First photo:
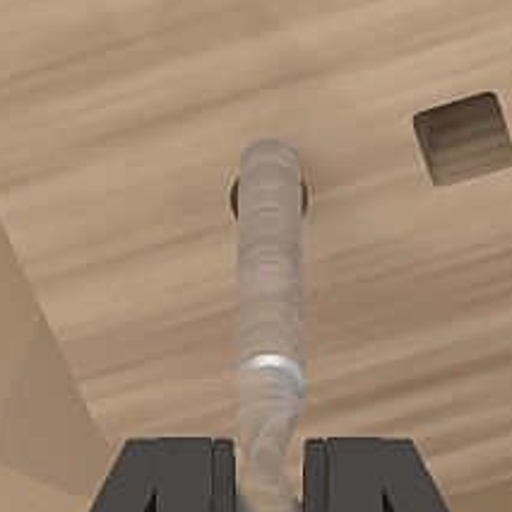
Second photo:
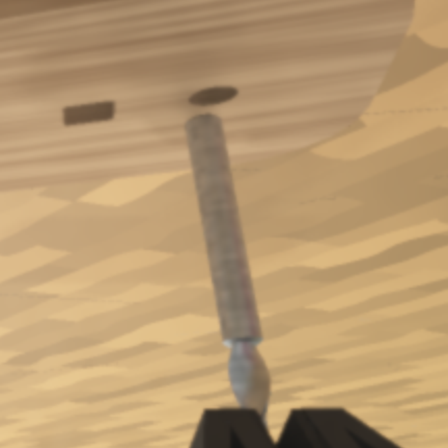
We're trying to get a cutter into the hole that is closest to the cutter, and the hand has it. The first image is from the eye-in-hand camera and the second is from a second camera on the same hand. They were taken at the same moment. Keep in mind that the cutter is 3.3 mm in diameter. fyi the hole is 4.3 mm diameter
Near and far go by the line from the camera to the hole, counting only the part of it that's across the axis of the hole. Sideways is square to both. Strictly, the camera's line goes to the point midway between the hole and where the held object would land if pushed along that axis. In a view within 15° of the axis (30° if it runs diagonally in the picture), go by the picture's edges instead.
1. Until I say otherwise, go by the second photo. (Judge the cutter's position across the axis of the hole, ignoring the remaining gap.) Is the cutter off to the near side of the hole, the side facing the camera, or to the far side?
far
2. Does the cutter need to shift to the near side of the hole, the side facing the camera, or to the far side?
near
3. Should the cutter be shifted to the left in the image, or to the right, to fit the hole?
It should be shifted to the right.
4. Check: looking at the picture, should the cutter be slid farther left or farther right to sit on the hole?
Farther right
